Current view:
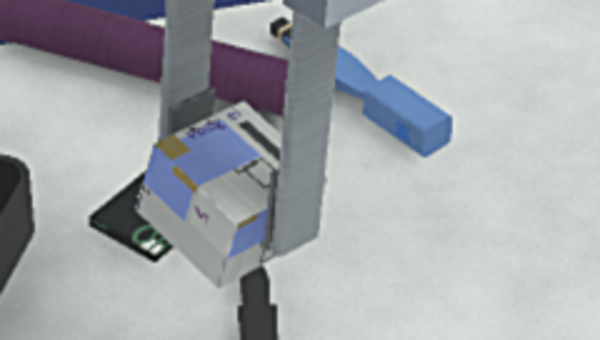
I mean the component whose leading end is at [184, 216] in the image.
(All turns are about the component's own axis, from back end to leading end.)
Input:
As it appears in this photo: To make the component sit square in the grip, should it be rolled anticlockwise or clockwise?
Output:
anticlockwise
